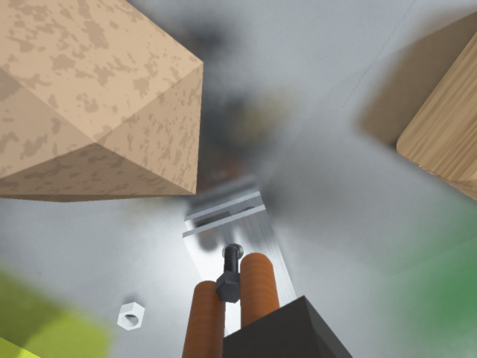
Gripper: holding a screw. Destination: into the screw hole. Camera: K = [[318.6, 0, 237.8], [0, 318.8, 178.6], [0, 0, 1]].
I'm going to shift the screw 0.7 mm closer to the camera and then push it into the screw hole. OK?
Not yet. That move goes the wrong way. Swing the screw's rear end 5° right, pivoting on its tip. Move the screw 0.7 mm farther from the camera. Then slide it straight in.
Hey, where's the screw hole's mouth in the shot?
[232, 252]
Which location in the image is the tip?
[231, 251]
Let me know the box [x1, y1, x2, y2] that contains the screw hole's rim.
[224, 245, 240, 259]
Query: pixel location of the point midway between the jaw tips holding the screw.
[232, 279]
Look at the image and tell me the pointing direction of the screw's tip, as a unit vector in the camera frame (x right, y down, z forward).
[0.00, -0.37, 0.93]
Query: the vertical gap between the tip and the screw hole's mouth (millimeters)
0.4
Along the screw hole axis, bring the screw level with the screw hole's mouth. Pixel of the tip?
[231, 251]
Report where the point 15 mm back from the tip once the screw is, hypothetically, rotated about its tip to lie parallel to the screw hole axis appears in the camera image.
[235, 280]
